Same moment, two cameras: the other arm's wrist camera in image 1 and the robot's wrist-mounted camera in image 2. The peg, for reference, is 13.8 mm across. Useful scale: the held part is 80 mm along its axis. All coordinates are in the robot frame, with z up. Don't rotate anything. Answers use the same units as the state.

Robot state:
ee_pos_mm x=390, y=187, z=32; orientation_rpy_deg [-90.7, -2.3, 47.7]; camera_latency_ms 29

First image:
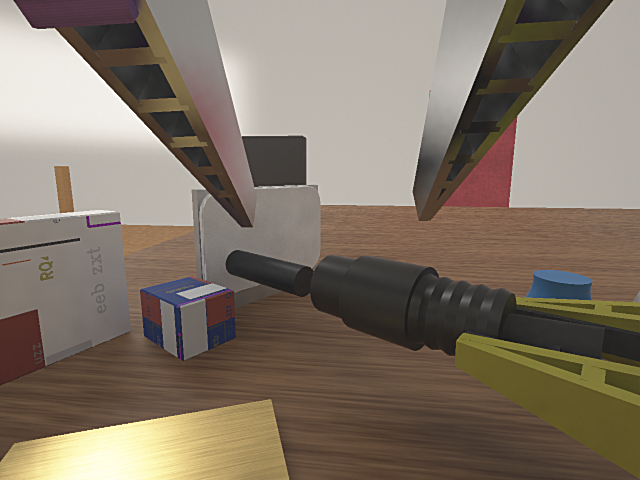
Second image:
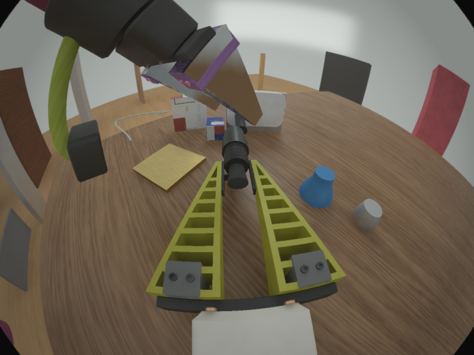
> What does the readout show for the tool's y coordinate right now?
187 mm
